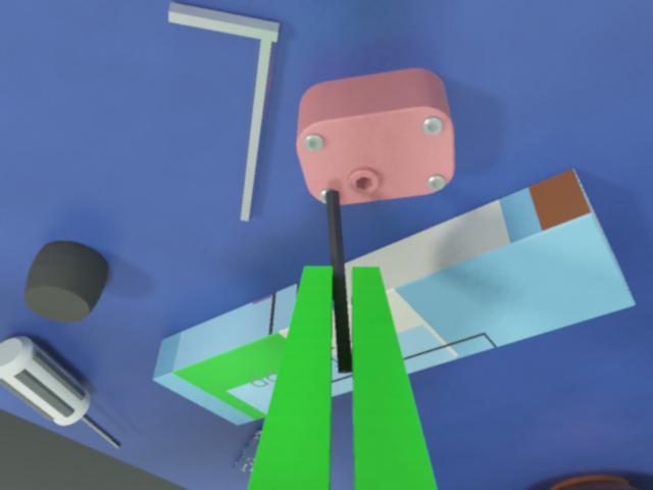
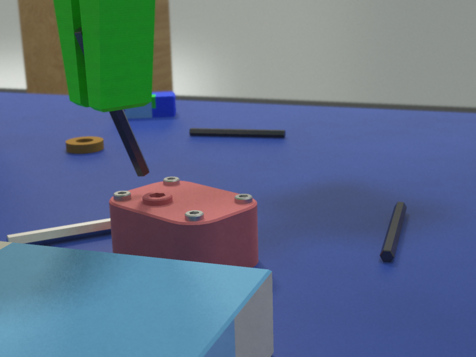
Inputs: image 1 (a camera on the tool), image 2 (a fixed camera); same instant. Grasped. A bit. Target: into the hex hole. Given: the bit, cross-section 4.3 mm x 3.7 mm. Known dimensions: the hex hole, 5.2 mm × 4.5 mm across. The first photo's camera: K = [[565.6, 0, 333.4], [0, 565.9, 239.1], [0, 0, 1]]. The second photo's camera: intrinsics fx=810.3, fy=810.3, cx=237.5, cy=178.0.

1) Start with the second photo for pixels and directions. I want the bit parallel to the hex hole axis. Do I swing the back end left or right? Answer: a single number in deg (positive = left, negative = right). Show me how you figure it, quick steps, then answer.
Tip at [143, 173]
30 mm back along its center line: [106, 88]
If it were straight, that would be at [137, 74]
The difference has a component of 31.3 px left
At about 3.5 px/mm, that's 31.3 / 3.5 = 8.9 mm
Its back end leans asin(8.9 / 30) = 17° that way, so its tip points right
=> -17
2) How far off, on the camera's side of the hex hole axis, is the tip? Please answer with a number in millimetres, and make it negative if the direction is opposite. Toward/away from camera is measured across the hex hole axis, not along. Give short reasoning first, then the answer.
The second photo: tip at [143, 173], hex hole at [157, 195]
The first photo: tip at [332, 192], hex hole at [364, 183]
Let g be the gap along the axis, d the offset away from the second photo's camera, and s the offset to the right in the second photo
s ≈ -3.7 mm
In the second photo it looks 6.9 mm out along the axis: 0.96 g + 0.28 d = 6.9
In the first photo it looks -8.8 mm across the axis (right is positive): -0.83 d + 0.55 s = -8.8
Solving: g = 4.8 mm, d = 8.2 mm
=> -8.2
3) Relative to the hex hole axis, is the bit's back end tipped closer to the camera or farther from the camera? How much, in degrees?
Closer, 16°
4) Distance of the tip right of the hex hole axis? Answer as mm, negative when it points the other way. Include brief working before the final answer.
Tip at [143, 173], hex hole at [157, 195]
Gap along the axis ≈ 4.8 mm
Pushed straight in, it lands at [144, 188]
Its miss has a component of 12.3 px left
Scale that way ≈ 3.35 px/mm
Offset = 12.3 / 3.35 = 3.7 mm
=> -3.7
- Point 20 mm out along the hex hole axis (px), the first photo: [366, 235]
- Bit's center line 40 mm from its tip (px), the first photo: [342, 337]
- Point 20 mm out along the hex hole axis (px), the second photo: [153, 128]
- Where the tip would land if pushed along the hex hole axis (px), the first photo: [332, 180]
